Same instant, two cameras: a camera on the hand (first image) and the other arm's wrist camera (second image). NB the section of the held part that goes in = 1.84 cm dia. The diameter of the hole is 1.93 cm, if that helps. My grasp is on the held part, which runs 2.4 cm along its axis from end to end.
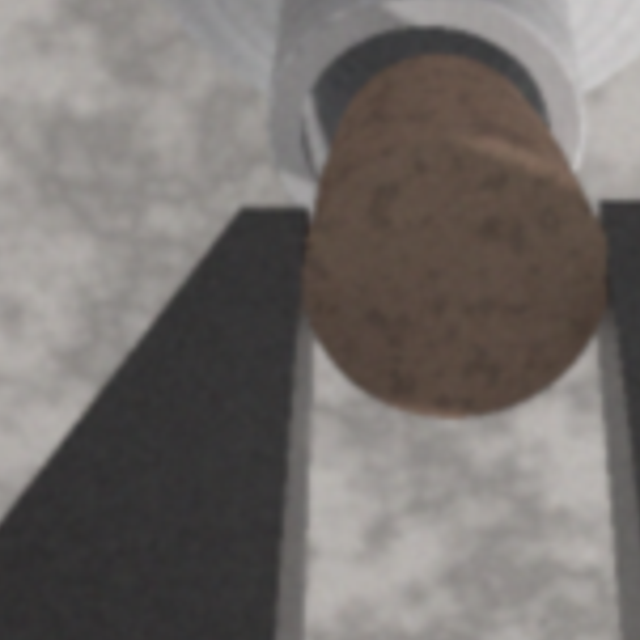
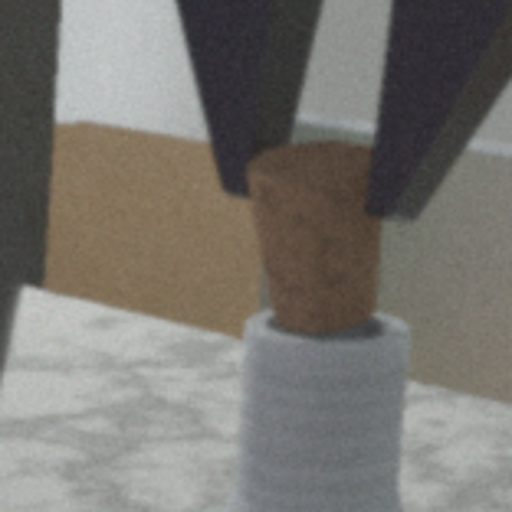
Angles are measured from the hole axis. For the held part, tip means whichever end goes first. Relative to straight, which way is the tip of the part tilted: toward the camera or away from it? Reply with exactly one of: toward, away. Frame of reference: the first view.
away
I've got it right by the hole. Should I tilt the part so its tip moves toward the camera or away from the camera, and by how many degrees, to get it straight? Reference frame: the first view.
Tip toward the camera, 13°
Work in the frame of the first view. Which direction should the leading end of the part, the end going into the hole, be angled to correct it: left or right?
right
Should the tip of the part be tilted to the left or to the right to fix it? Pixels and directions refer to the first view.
The tip should be tilted to the right.
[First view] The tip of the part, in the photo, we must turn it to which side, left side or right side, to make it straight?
right
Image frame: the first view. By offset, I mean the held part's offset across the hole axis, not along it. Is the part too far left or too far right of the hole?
right
